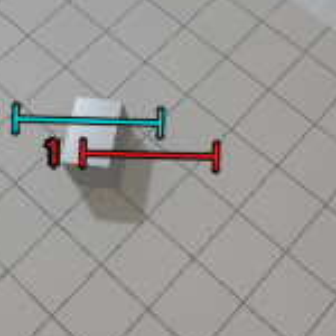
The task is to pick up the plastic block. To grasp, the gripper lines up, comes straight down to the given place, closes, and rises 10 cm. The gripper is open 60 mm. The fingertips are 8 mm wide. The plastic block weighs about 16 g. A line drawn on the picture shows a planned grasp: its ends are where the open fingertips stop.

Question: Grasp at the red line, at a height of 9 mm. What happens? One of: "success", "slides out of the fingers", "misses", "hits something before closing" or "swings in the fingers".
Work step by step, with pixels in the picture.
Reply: Open fingertips: [82, 153] and [216, 156]
Way in: a finger hits the plastic block at [68, 127].
Answer: hits something before closing
